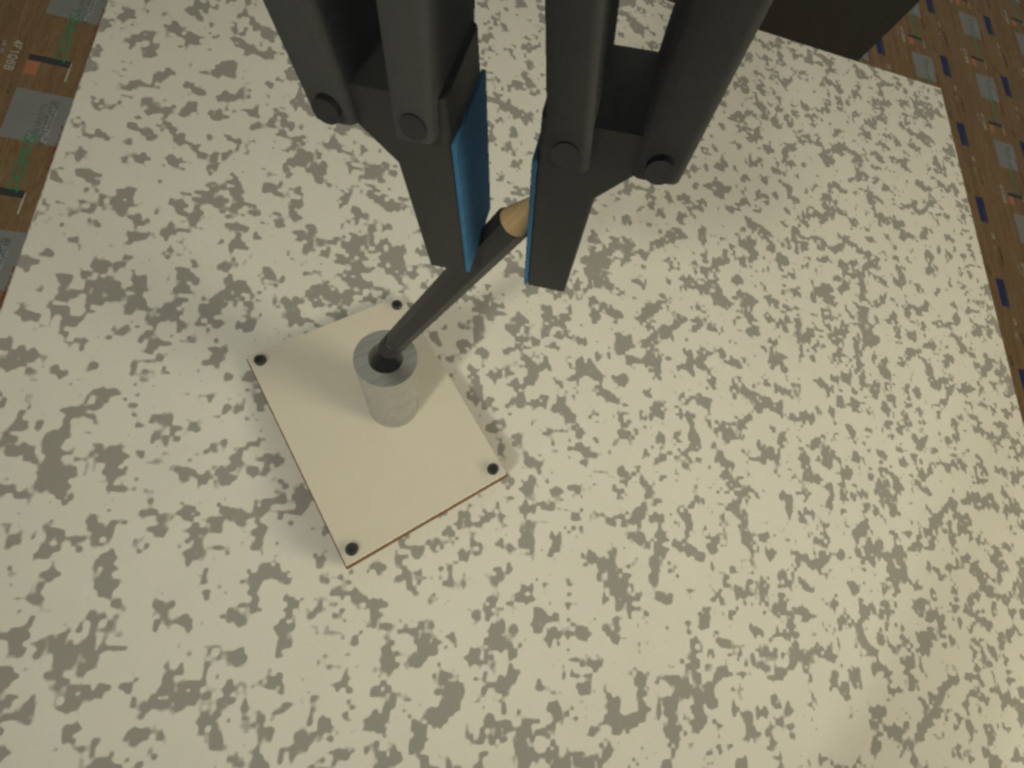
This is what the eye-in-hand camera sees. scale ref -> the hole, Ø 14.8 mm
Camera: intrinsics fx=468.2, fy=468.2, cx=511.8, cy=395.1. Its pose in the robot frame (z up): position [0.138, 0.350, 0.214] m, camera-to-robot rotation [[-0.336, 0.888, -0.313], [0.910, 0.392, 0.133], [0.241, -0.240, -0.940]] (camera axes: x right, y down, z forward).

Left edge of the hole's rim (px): x=367, y=360
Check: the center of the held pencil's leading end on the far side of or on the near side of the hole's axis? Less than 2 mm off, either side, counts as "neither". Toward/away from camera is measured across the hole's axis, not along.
neither
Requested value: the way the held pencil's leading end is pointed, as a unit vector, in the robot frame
[0.10, -0.27, -0.96]
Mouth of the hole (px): x=385, y=357
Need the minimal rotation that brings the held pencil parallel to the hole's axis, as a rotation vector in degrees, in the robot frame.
[22, 1, 2]
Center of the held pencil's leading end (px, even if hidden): x=388, y=348
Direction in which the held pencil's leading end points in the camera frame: [-0.51, 0.21, 0.83]
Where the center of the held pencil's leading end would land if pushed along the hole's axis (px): x=389, y=357
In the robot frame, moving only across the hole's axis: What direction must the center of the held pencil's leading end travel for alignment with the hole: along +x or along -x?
+x
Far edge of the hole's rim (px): x=383, y=342
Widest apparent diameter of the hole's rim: 36 px
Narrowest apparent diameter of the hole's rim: 31 px
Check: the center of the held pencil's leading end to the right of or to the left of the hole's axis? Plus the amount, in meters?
Right, 0.002 m
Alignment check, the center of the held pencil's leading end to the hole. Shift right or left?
Left
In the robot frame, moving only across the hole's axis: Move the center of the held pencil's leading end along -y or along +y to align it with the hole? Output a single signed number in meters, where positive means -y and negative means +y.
0.001
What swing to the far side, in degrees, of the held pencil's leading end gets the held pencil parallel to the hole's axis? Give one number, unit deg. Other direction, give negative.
-11
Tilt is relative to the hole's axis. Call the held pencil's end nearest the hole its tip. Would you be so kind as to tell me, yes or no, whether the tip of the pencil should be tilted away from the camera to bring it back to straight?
No
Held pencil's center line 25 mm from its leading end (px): x=408, y=329
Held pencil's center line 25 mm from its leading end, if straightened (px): x=383, y=318
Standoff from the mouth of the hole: 0.008 m
